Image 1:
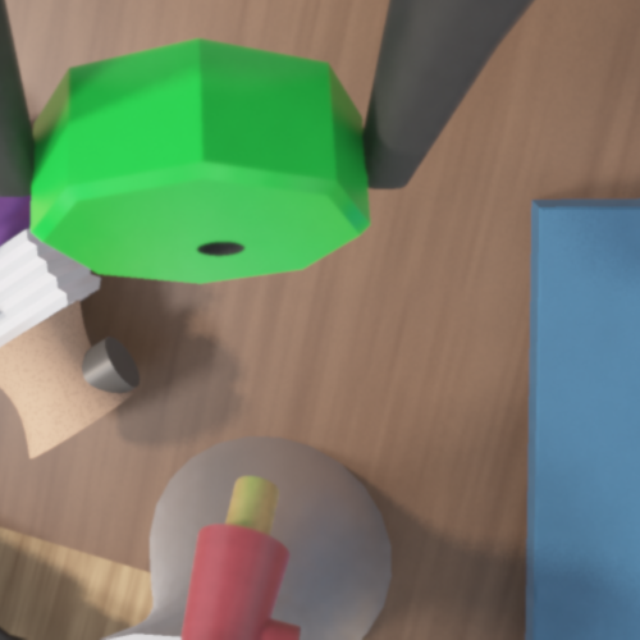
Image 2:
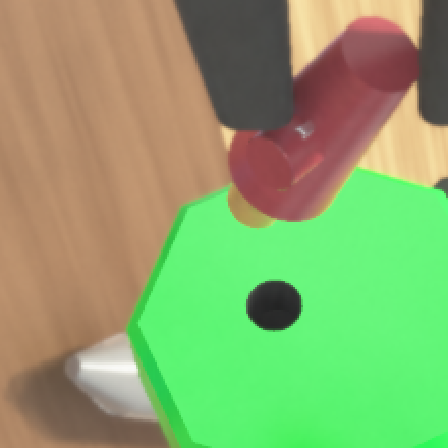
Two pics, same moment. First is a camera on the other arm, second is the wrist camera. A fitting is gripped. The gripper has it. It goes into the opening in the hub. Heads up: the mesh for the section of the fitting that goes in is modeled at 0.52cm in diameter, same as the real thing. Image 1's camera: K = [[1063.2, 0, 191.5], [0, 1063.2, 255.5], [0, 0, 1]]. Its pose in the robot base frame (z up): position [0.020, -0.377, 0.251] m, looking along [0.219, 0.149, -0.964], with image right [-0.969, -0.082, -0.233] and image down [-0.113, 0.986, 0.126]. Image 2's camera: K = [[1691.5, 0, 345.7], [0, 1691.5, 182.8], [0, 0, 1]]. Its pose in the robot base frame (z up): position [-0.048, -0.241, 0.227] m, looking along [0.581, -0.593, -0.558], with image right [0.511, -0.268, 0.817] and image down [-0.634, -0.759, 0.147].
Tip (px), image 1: [257, 486]
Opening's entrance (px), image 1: [220, 248]
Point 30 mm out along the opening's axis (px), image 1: [228, 488]
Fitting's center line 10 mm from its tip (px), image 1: [238, 567]
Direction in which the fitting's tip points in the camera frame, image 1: [0.25, -0.77, 0.58]
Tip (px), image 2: [252, 204]
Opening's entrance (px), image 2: [274, 305]
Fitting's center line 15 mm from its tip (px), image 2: [317, 128]
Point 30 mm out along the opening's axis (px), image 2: [261, 168]
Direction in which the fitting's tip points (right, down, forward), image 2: [-0.41, 0.44, 0.80]
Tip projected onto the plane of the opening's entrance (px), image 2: [266, 337]
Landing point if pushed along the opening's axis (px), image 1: [248, 243]
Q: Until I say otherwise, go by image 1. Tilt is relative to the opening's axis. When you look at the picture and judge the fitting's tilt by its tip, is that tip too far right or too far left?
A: The tip is too far right.
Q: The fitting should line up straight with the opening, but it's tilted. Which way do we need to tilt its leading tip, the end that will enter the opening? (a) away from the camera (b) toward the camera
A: b
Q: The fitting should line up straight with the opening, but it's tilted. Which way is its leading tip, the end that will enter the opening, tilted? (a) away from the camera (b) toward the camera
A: a
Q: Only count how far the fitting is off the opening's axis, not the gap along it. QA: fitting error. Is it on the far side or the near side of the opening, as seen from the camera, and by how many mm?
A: Near side, 2 mm
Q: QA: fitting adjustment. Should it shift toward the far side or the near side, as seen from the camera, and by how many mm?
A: Far side, 2 mm
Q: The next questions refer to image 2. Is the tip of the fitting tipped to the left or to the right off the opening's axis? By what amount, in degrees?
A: 24° left
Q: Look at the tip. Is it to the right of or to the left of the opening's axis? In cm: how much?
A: 0.1 cm left
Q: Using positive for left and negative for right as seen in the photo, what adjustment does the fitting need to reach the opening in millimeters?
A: -1 mm
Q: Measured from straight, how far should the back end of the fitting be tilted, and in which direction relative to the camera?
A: 3°, away from the camera
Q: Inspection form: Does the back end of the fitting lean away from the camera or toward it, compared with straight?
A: The back end leans 3° toward the camera.
